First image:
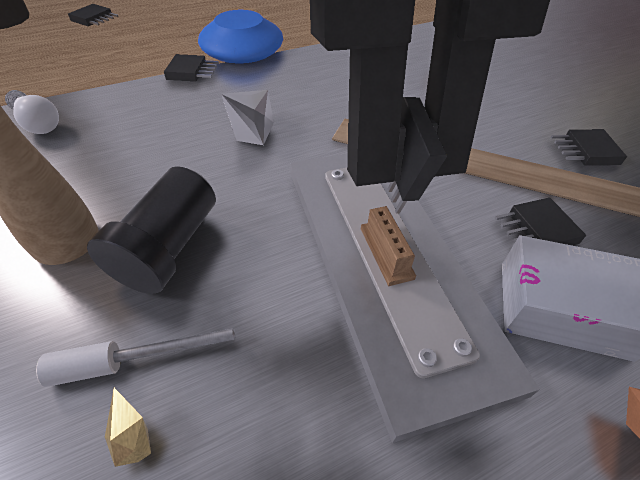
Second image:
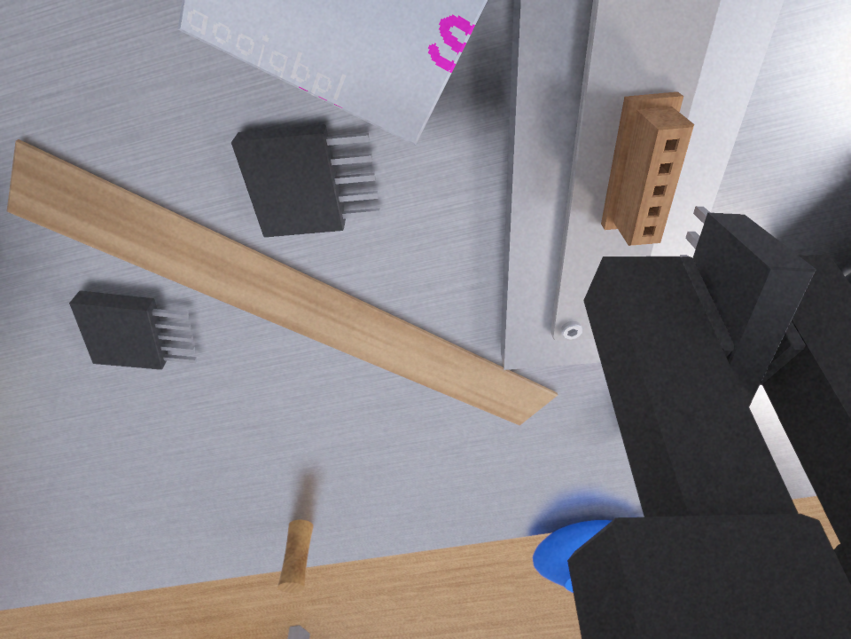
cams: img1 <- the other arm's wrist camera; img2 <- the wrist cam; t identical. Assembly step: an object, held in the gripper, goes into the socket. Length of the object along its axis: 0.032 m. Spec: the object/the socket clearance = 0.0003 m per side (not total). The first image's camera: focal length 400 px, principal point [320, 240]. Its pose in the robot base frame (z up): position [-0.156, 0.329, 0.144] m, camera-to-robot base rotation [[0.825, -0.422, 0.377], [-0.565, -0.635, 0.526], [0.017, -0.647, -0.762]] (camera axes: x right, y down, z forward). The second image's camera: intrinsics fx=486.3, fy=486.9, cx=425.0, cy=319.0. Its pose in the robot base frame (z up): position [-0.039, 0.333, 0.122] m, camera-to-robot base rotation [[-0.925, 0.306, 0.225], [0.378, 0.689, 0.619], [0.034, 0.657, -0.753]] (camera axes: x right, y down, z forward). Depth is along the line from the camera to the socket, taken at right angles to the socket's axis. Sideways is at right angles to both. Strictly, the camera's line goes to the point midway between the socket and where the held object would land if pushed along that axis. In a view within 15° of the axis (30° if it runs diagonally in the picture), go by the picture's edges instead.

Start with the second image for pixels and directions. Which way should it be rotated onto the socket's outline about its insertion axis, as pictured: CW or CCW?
CCW
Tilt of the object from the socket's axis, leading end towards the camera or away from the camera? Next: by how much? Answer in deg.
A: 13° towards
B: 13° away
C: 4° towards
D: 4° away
B
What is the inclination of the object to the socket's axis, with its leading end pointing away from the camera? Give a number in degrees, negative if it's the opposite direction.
+13
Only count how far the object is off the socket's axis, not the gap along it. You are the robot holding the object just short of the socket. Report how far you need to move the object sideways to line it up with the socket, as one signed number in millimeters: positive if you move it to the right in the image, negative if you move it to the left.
+4.5 mm
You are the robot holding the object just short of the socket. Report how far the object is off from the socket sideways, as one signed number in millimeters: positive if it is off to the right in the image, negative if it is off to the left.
-4.5 mm
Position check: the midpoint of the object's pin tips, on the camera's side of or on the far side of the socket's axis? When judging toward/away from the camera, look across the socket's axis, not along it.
Far side
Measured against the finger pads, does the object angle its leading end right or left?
Right
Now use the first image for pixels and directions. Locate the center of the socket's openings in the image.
[391, 230]
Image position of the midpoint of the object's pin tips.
[389, 190]
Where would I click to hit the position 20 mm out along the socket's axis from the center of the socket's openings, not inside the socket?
[400, 194]
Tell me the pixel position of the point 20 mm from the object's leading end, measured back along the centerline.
[409, 152]
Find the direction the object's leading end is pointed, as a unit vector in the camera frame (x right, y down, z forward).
[-0.19, 0.53, 0.82]
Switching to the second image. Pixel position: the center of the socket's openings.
[659, 191]
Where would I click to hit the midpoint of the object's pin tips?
[682, 258]
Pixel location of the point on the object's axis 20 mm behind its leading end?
[722, 307]
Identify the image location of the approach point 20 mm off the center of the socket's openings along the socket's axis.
[701, 239]
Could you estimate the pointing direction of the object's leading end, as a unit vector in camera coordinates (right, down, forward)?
[0.11, -0.52, 0.85]
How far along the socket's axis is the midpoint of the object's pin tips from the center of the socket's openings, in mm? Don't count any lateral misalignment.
15.7 mm
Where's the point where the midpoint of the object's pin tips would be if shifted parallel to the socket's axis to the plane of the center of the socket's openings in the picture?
[653, 219]
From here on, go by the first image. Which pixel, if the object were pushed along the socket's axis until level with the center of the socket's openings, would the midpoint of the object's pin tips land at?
[383, 218]
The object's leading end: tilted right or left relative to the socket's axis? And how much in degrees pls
12° left
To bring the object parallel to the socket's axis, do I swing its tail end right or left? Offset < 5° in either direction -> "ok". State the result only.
Left
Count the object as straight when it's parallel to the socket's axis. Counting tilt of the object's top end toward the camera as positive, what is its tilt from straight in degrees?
5°
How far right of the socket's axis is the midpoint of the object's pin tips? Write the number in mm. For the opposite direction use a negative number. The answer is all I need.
-4.0
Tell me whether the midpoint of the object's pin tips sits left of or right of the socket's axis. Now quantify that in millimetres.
4.0 mm left
